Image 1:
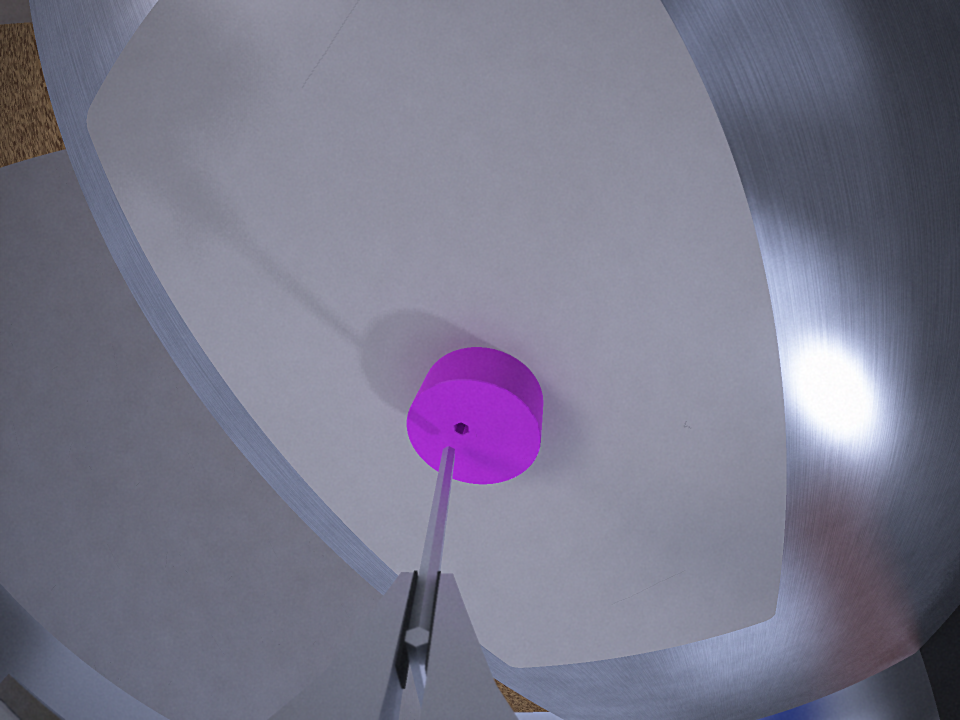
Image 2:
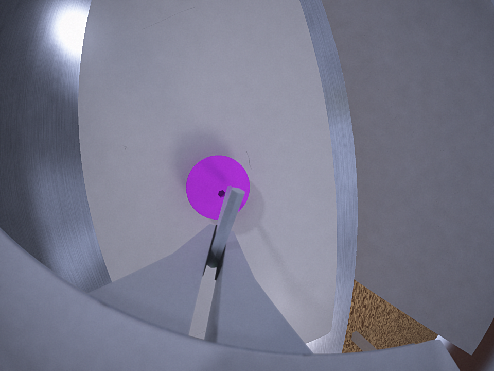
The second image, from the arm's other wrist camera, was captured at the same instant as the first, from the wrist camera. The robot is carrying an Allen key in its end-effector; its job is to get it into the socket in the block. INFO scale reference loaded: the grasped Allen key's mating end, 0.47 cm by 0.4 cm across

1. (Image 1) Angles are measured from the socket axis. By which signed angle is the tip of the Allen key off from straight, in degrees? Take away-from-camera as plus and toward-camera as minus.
+18°
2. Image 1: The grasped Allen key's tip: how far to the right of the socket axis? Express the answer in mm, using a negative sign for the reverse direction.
-1.6
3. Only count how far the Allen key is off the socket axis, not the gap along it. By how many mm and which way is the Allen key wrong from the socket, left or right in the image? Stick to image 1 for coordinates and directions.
1.6 mm left
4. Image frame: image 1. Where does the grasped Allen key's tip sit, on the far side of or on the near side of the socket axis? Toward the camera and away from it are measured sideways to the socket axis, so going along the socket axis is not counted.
far side
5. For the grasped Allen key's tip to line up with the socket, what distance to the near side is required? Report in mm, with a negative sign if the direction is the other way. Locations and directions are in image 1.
6.5
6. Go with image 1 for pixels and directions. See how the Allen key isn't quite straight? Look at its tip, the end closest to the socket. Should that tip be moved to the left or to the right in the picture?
Right
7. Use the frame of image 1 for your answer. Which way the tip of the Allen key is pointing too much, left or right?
It points too much to the left.
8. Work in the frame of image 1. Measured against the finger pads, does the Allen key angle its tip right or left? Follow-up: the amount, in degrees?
0°
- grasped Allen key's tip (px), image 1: (449, 451)
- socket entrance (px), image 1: (461, 429)
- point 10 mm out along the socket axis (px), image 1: (455, 448)
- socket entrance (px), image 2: (221, 193)
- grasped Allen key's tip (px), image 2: (229, 188)
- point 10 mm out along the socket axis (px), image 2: (223, 195)
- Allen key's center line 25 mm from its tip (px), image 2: (226, 202)
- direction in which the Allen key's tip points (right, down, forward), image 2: [0.00, -0.31, 0.95]
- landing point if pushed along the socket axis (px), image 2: (228, 187)
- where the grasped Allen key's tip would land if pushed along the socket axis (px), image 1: (452, 440)
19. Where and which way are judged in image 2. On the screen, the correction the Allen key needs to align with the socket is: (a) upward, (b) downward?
(b) downward
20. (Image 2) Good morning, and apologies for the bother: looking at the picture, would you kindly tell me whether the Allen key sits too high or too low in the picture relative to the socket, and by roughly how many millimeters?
Too high, by 4.3 mm
